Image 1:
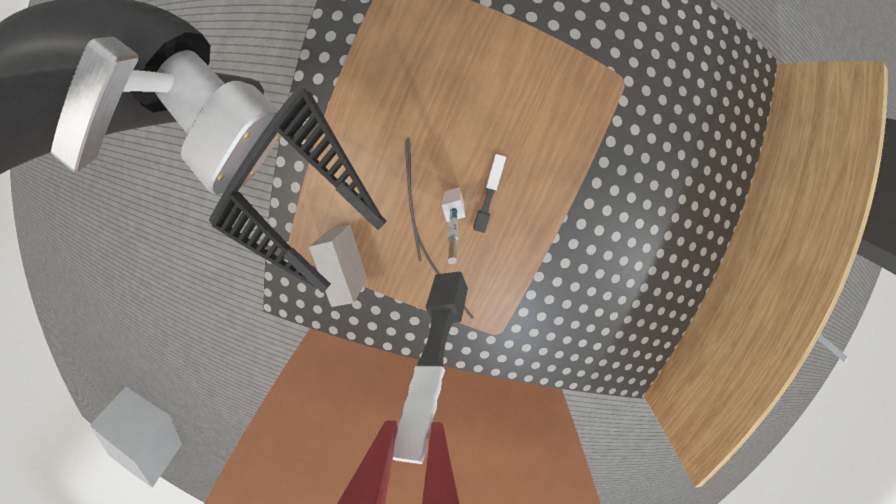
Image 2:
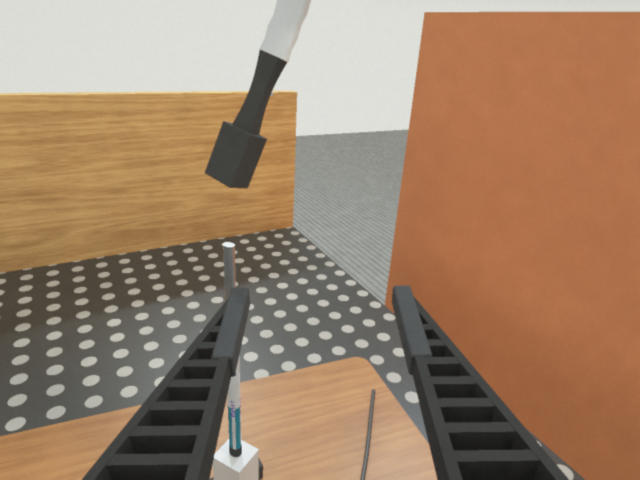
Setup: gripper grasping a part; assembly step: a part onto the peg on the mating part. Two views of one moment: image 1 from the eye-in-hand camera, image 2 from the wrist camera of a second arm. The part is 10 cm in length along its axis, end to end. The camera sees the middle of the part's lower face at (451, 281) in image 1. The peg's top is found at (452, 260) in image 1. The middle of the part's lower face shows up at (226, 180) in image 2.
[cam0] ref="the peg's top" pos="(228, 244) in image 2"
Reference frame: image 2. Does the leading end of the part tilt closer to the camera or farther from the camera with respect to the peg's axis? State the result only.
closer

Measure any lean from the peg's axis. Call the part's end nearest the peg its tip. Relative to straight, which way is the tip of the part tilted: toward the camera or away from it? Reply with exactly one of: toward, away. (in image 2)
toward

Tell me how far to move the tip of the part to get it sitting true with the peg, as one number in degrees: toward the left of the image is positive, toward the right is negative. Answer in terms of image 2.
-21°

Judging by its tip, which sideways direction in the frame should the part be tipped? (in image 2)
Right

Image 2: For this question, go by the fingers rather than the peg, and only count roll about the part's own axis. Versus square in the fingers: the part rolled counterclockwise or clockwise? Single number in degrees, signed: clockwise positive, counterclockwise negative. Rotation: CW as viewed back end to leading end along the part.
-16

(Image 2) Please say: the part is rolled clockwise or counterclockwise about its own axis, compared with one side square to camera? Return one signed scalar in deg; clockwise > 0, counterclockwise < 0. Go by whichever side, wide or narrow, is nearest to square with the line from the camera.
34

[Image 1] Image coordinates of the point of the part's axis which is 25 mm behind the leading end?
(443, 315)

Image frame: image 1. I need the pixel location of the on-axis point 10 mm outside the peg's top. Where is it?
(452, 266)

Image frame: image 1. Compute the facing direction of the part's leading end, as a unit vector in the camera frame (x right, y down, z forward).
[0.18, -0.63, 0.75]

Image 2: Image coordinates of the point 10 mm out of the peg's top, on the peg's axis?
(228, 225)

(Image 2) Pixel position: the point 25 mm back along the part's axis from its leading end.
(246, 128)

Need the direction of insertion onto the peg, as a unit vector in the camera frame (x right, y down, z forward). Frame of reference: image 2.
[-0.05, 0.91, 0.42]

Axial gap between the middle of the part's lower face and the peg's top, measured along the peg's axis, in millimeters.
32 mm

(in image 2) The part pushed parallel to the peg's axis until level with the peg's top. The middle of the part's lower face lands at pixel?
(228, 244)

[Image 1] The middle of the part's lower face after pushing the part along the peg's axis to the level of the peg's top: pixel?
(452, 260)
